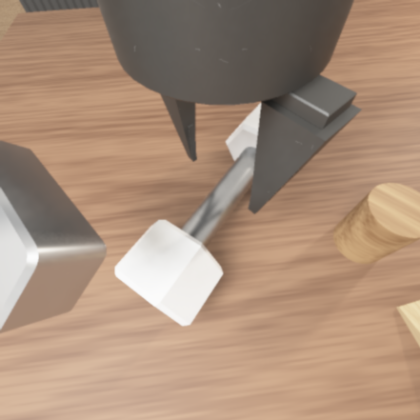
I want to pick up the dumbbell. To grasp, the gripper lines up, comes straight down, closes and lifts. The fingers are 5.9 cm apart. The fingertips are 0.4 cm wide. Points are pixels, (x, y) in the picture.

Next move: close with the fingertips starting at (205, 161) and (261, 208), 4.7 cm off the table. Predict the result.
The fingers miss it, and close on air.
